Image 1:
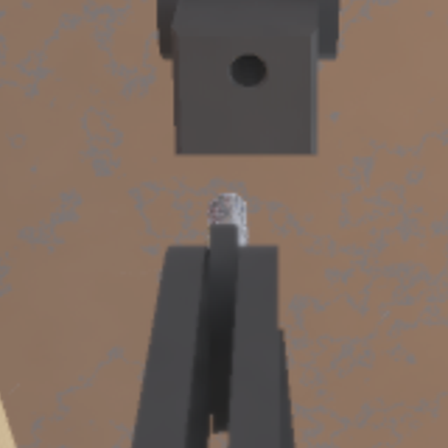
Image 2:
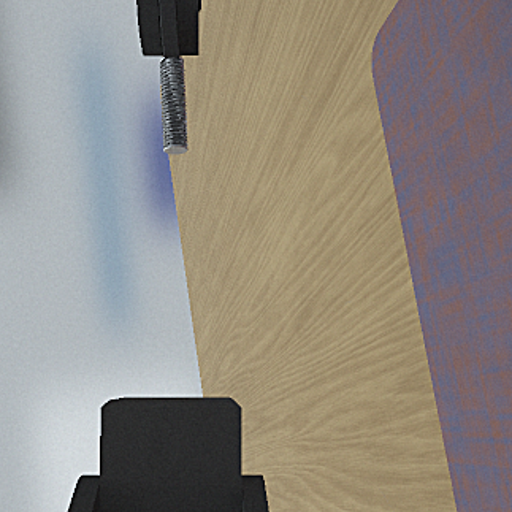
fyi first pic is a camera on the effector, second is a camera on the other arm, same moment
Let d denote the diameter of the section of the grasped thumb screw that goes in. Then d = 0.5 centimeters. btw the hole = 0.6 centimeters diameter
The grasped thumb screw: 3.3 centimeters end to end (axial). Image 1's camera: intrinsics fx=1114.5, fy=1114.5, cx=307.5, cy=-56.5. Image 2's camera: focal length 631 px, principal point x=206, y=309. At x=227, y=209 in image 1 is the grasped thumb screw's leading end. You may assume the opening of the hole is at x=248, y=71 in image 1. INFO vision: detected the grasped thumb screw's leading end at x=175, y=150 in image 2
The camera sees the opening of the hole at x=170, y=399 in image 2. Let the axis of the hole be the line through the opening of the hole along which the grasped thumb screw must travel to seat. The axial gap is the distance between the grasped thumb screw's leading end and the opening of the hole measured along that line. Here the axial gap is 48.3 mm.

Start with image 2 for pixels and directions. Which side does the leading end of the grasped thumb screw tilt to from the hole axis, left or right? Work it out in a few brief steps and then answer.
Leading end at x=175, y=150
30 mm back along its center line: x=169, y=4
If it were straight, that would be at x=176, y=7
The difference has a component of 7.5 px left
At about 4.99 px/mm, that's 7.5 / 4.99 = 1.5 mm
Its tail end leans asin(1.5 / 30) = 3° that way, so its leading end points right
Answer: right
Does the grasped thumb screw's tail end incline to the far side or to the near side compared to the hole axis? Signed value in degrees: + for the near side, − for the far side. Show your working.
Leading end at x=175, y=150
30 mm back along its center line: x=169, y=4
If it were straight, that would be at x=176, y=7
The difference has a component of 2.3 px to the near side
At about 2.95 px/mm, that's 2.3 / 2.95 = 0.8 mm
Its tail end leans asin(0.8 / 30) = 2° that way, so its leading end points to the far side
Answer: 2
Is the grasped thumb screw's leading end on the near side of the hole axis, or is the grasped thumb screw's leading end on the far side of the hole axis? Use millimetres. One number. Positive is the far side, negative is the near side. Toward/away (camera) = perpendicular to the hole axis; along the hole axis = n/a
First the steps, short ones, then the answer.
Image 2: leading end at x=175, y=150, hole at x=170, y=399
Image 1: leading end at x=227, y=209, hole at x=248, y=71
Let g be the gap along the axis, d the offset away from image 2's camera, and s the offset to the right in image 2
s ≈ 0.7 mm
In image 2 it looks 48.2 mm out along the axis: 1.0 g + 0.03 d = 48.2
In image 1 it looks 17.7 mm out along the axis: 0.4 g + 0.91 d + 0.14 s = 17.7
Solving: g = 48.3 mm, d = -1.9 mm
Answer: -1.9
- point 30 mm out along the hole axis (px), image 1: x=240, y=154
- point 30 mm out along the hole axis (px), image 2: x=171, y=243
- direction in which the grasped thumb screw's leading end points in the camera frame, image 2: [0.05, 1.00, -0.09]
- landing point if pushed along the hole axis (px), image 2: x=174, y=399
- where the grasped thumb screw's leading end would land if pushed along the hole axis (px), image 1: x=243, y=62
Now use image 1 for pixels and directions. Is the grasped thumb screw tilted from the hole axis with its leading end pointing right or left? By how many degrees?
left, 3 deg
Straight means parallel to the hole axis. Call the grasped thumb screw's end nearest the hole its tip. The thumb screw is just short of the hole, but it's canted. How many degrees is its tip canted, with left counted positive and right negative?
+3°
